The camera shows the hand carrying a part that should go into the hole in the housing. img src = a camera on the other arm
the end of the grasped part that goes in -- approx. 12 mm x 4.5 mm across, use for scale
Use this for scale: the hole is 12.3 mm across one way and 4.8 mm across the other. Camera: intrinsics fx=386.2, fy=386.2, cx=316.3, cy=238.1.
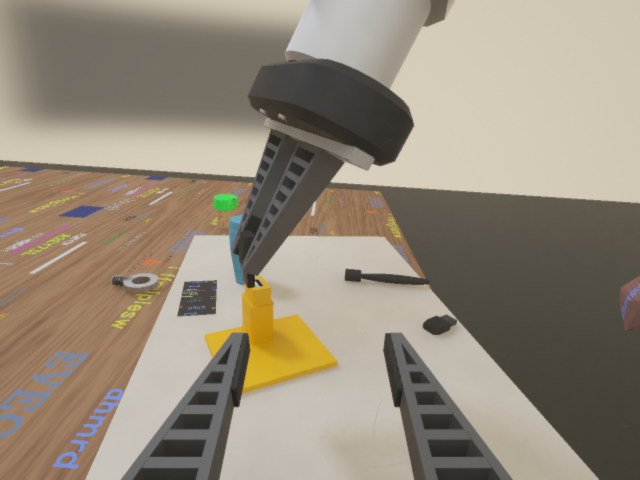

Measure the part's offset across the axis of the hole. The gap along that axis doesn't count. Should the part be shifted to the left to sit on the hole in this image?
No
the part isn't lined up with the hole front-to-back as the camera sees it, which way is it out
forward, toward the camera
